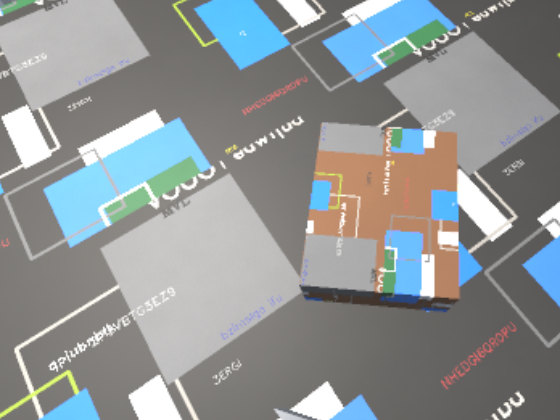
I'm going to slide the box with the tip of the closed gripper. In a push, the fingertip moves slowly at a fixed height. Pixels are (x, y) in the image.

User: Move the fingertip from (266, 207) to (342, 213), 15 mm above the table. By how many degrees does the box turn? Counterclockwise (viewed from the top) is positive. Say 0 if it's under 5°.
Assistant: 0
